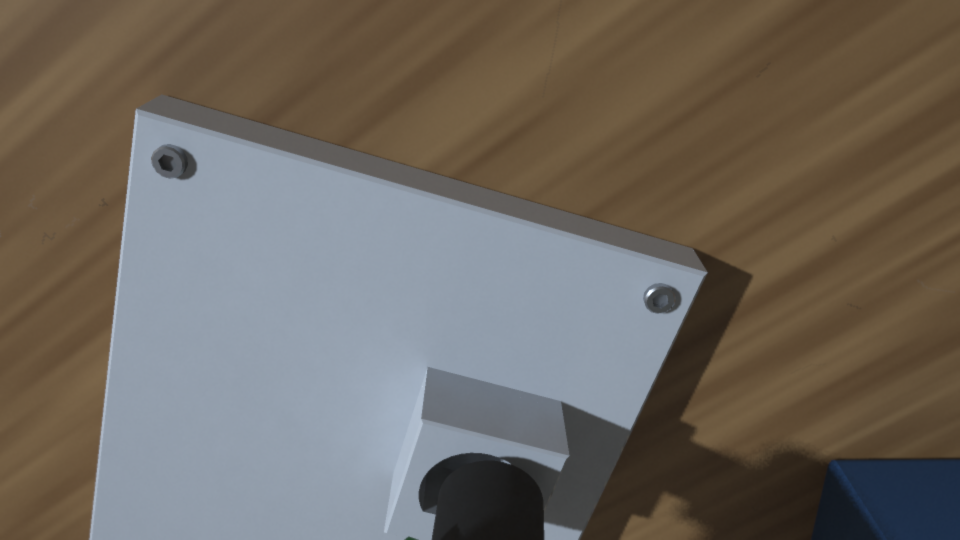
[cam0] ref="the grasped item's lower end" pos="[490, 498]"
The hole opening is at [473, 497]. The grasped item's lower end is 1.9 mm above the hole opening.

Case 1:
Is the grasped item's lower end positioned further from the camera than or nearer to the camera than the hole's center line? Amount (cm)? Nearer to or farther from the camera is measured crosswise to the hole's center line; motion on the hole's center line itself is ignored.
Nearer, 0.14 cm
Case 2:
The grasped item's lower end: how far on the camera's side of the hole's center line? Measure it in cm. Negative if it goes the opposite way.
0.14
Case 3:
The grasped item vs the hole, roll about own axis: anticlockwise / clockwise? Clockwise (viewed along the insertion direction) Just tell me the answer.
Clockwise
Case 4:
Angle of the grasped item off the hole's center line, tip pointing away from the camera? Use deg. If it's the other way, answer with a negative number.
0.8
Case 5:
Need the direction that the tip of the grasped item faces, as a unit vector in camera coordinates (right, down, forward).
[0.06, -0.41, 0.91]
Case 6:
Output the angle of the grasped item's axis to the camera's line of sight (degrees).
41.3°
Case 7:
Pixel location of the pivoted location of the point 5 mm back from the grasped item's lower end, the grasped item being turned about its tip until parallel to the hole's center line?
[491, 524]
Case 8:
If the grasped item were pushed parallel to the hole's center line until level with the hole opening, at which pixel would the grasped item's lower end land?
[490, 489]
